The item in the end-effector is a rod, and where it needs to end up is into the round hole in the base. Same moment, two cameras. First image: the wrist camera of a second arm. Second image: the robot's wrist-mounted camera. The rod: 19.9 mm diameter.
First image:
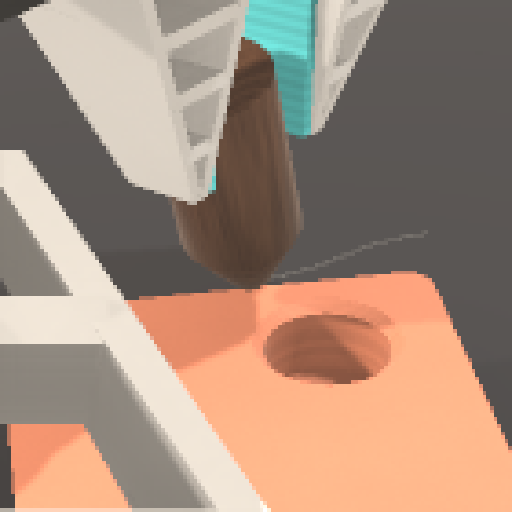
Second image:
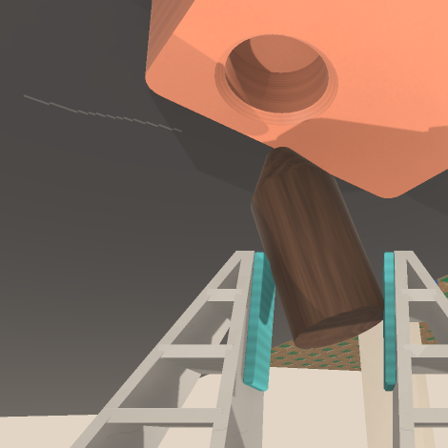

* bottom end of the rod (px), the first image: (251, 275)
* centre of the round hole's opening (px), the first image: (327, 340)
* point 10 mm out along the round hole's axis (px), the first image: (328, 288)
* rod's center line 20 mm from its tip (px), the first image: (232, 191)
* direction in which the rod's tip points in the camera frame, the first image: [0.26, 0.67, 0.69]
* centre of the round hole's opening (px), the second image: (278, 85)
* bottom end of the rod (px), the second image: (279, 156)
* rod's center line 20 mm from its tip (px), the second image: (306, 228)
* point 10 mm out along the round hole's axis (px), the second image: (279, 126)
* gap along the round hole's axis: 4.7 mm
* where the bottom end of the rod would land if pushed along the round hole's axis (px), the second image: (279, 139)
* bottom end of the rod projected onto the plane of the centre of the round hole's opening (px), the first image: (251, 299)

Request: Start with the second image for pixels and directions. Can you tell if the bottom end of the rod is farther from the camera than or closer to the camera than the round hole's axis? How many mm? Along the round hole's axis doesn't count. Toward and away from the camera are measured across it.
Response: 17.1 mm farther

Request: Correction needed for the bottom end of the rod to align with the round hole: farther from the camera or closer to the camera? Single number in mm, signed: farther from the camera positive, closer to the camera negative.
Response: -17.1

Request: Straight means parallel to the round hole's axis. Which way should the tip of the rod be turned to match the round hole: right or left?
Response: Right

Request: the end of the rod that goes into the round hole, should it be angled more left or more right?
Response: right

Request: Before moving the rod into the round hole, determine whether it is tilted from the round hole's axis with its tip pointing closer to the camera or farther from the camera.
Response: farther

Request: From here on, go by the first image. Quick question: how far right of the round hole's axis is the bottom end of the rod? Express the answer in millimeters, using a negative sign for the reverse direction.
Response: -12.3

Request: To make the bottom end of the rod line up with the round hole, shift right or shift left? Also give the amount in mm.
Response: 12.3 mm right
